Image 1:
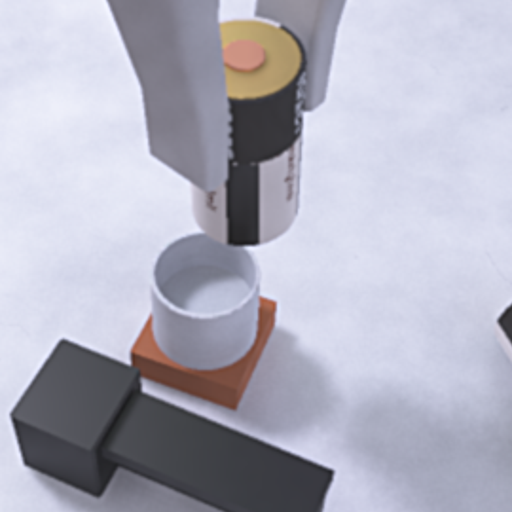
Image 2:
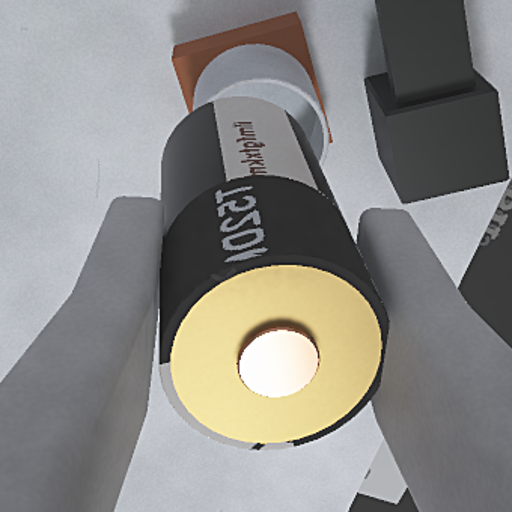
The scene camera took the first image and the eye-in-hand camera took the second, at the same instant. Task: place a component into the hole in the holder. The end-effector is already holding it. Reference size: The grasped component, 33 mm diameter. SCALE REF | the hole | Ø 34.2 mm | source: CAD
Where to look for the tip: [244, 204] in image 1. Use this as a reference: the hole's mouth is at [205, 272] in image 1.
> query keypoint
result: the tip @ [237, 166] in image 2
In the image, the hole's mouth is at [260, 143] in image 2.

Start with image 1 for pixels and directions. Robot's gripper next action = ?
Swing the component's back end 2° right and 3° to the far side, pivoting on its tip. Move the component 12 mm left. Then guide it straight in.
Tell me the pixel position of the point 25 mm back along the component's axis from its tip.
[244, 150]
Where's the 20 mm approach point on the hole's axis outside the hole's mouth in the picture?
[205, 233]
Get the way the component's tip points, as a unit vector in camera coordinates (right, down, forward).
[0.02, 0.60, 0.80]
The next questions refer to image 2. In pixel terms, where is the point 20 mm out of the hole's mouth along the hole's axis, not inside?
[265, 176]
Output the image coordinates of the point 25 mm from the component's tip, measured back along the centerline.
[249, 225]
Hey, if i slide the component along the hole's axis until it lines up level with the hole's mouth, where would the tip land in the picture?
[233, 109]
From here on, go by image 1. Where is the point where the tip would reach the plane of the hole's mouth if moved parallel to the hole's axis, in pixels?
[241, 273]
